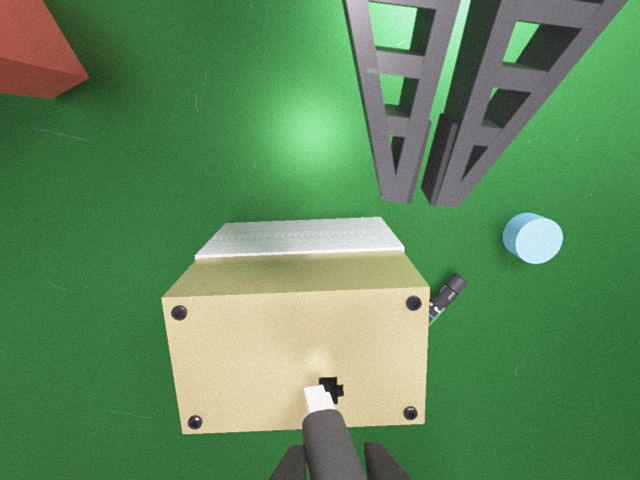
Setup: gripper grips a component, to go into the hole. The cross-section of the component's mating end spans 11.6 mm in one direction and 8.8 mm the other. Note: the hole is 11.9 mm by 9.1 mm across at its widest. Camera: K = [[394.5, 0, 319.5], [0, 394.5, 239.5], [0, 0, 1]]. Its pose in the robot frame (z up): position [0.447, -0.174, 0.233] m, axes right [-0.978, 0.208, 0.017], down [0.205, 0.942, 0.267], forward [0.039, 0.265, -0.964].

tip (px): (313, 400)
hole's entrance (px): (328, 391)
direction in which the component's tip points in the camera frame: [-0.20, -0.25, 0.95]
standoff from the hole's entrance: 4.8 mm
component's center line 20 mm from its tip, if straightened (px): (314, 443)
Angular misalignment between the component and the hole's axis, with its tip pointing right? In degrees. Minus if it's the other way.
-10.6
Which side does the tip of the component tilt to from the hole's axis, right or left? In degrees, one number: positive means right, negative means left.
-10.6
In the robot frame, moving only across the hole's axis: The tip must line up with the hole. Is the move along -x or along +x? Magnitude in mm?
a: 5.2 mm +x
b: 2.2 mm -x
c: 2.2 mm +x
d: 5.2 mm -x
d
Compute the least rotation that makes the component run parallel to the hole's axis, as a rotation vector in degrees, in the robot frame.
[2, 10, 0]
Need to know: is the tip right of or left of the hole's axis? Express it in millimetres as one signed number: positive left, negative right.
5.3
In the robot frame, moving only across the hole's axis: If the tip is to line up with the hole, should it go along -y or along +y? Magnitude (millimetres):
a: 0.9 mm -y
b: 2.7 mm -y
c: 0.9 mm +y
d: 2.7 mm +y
c
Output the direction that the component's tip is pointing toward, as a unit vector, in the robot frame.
[0.18, -0.03, -0.98]
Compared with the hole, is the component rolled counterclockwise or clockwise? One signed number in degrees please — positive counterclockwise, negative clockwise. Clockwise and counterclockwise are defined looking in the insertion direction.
0.0
